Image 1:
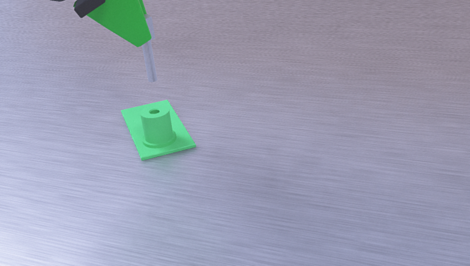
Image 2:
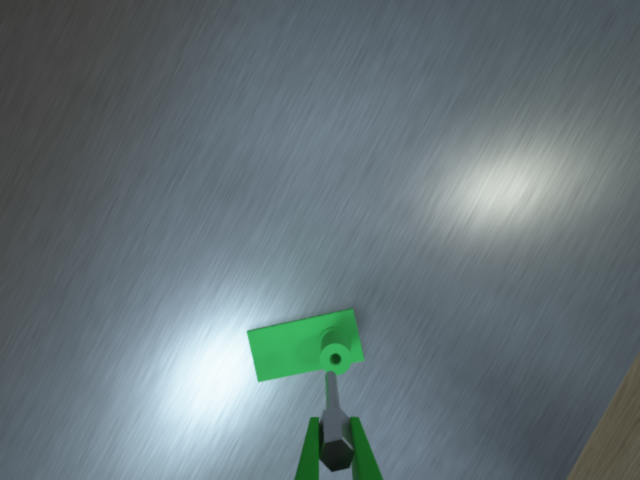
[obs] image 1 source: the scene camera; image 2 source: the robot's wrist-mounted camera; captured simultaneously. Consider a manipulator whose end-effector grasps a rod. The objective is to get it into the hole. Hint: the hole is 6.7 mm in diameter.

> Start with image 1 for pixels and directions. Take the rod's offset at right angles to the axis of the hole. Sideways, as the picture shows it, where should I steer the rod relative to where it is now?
Further left

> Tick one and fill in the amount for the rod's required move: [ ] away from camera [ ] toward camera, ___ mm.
Toward camera, 3 mm

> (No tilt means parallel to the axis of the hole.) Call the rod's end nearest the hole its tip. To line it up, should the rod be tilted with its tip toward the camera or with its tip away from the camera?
Tilt it 2° with its tip toward the camera.

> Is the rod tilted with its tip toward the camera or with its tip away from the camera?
It's tilted 2° with its tip away from the camera.
